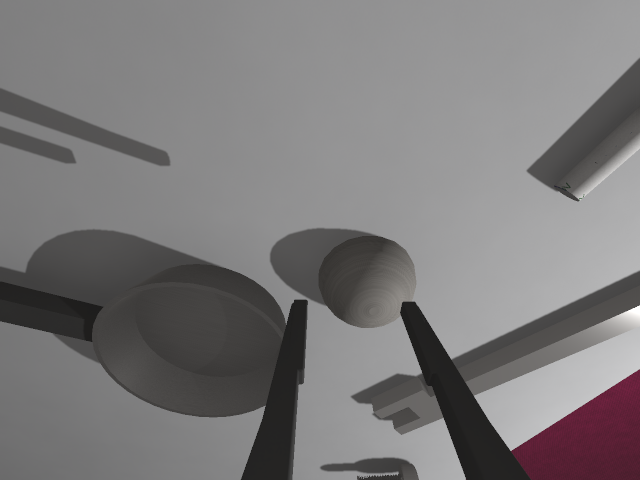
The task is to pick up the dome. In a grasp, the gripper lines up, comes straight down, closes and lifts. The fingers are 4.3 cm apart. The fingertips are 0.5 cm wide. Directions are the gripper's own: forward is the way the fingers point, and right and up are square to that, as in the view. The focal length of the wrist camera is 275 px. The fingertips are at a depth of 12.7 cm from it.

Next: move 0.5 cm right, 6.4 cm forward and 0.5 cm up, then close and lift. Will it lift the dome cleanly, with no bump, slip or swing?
No.

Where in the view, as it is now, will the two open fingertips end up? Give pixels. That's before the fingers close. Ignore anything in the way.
[318, 234] and [383, 235]
